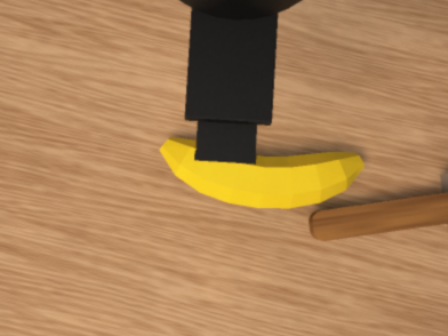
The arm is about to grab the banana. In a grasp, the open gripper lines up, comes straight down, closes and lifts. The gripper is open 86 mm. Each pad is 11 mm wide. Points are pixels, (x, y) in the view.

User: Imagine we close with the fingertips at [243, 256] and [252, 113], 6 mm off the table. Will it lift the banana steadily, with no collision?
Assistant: Yes
